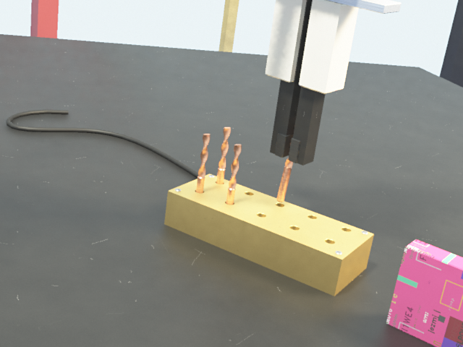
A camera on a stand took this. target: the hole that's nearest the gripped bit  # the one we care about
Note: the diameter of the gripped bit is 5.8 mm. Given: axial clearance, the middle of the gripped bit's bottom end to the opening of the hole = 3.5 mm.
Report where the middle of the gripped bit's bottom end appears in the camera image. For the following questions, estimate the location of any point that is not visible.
(280, 201)
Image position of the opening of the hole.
(279, 204)
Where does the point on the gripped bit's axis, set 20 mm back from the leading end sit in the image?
(285, 177)
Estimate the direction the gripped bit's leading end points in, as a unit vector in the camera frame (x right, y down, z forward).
[-0.21, 0.94, 0.26]
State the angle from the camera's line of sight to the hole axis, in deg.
67
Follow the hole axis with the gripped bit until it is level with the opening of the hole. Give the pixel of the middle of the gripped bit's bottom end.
(279, 205)
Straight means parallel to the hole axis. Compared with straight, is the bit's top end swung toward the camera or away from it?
The top end is swung away from the camera.
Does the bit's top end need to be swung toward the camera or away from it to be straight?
The top end needs to be swung toward the camera.
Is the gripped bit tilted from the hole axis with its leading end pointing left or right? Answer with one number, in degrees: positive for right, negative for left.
-4
